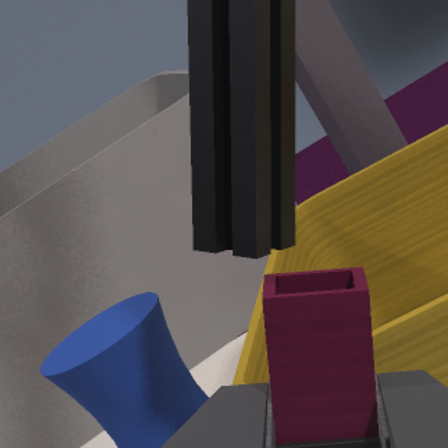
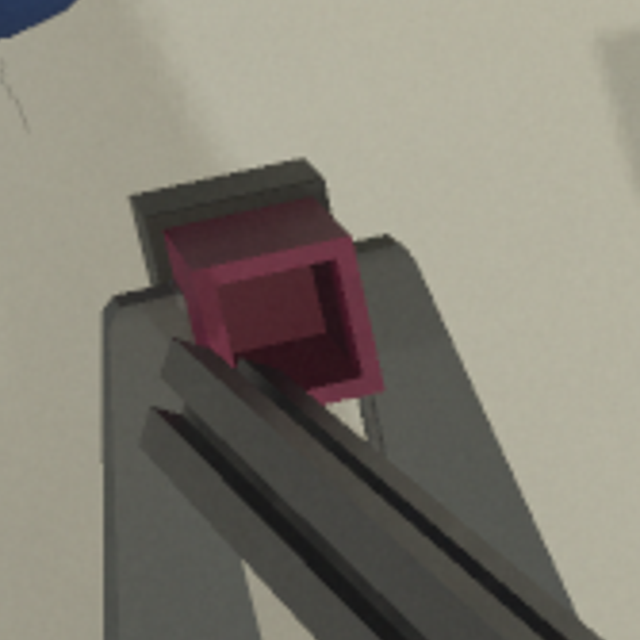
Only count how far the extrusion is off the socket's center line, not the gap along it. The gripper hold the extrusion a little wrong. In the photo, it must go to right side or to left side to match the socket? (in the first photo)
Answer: Right side

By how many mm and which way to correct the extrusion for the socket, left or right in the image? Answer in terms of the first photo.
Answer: 9.2 mm right

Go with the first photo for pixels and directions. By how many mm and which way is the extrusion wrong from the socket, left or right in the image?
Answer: 9.2 mm left

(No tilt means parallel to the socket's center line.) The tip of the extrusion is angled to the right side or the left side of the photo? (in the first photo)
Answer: It is angled to the left side.

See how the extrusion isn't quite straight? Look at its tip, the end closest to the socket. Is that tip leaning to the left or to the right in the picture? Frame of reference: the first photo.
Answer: Left

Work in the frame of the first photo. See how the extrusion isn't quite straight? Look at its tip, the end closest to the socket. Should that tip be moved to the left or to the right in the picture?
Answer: Right

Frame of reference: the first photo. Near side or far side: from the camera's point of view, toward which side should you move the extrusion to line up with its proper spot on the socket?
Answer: Far side

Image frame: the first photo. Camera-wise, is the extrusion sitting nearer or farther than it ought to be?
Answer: nearer
